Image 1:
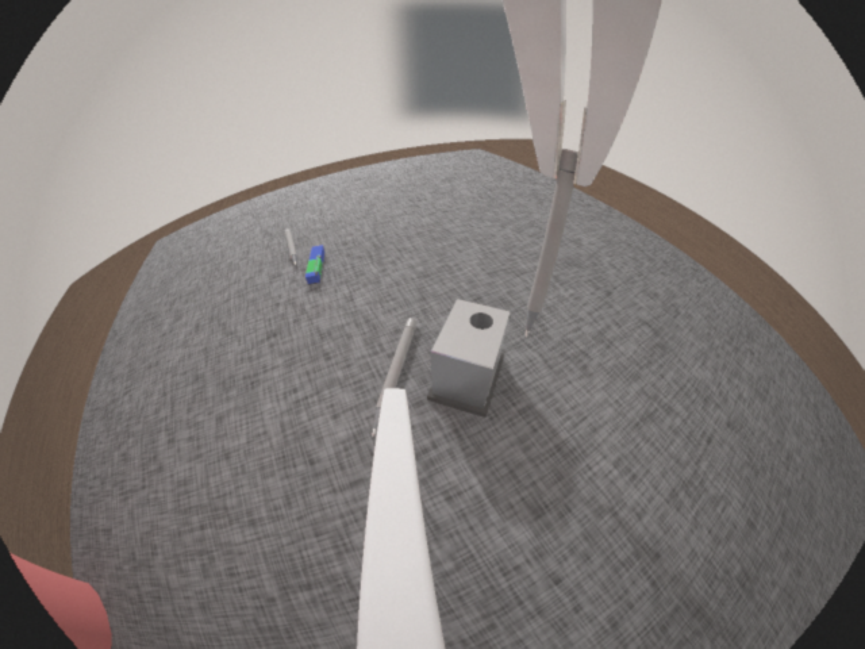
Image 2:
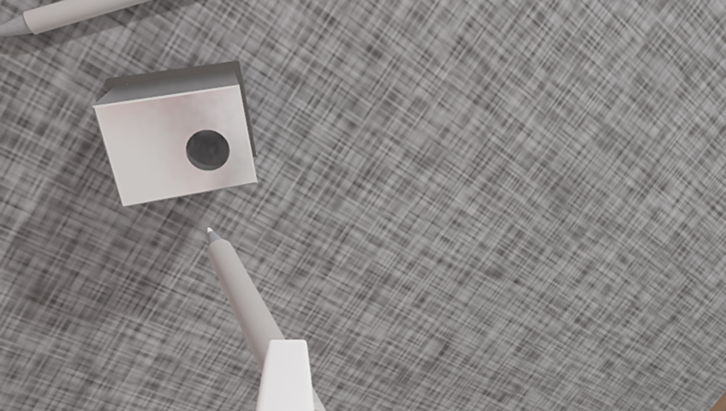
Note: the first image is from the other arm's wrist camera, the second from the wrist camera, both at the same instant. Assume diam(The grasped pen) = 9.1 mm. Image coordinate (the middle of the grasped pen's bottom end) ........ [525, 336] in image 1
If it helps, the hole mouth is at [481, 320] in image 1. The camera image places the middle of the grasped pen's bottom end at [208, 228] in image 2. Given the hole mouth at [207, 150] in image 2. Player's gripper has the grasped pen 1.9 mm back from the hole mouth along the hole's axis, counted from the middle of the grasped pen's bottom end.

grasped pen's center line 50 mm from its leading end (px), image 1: [546, 265]
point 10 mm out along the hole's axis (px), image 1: [482, 309]
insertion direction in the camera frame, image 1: [0.02, 0.71, 0.70]
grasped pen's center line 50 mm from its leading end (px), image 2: [238, 287]
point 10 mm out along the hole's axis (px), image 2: [207, 157]
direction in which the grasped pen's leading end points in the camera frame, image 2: [-0.43, -0.32, 0.85]
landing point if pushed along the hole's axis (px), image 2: [208, 226]
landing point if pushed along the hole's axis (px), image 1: [525, 338]
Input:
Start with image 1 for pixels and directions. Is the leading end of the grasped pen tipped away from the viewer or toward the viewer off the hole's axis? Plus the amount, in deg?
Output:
toward, 10°
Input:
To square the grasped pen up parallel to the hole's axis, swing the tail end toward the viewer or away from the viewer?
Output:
toward
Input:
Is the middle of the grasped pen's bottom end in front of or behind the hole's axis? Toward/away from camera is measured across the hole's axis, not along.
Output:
in front
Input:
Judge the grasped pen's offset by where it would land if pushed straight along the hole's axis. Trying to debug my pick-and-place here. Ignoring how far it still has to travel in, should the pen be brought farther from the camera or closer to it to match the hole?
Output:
Farther
